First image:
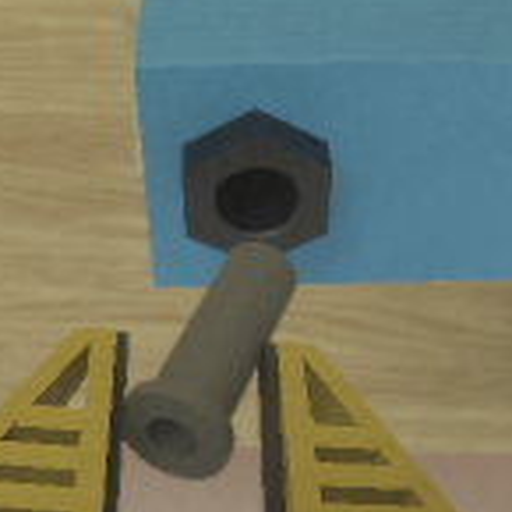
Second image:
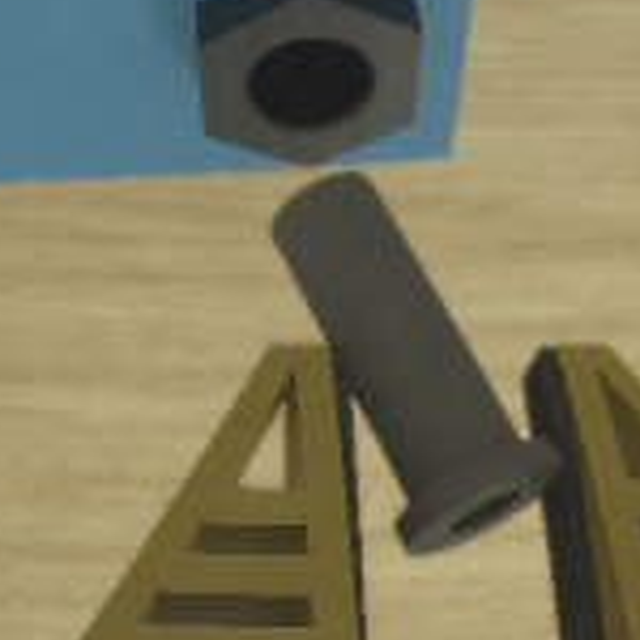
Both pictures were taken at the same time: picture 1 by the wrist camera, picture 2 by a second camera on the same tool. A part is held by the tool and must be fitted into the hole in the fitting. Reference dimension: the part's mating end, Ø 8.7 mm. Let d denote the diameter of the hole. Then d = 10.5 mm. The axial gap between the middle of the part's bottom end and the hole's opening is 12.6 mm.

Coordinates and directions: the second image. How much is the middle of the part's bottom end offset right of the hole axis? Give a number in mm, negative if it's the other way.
0.0

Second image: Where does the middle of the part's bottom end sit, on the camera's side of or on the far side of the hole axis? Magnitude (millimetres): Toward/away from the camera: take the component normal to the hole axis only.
0.2 mm to the far side

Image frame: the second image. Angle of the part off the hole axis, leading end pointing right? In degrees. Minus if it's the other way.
-21

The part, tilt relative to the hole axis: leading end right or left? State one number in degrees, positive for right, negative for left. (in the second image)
-21

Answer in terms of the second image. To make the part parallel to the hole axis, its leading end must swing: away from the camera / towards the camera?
away

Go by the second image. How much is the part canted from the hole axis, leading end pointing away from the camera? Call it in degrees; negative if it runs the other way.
-6
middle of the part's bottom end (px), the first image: [261, 273]
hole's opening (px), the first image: [257, 203]
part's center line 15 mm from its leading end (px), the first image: [214, 360]
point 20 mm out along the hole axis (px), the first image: [263, 322]
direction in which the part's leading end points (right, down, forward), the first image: [0.37, -0.61, 0.70]
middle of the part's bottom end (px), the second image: [321, 209]
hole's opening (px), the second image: [310, 87]
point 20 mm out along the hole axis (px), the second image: [329, 290]
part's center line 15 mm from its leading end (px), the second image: [411, 372]
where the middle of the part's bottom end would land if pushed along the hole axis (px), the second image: [309, 89]
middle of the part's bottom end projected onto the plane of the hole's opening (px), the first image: [257, 202]
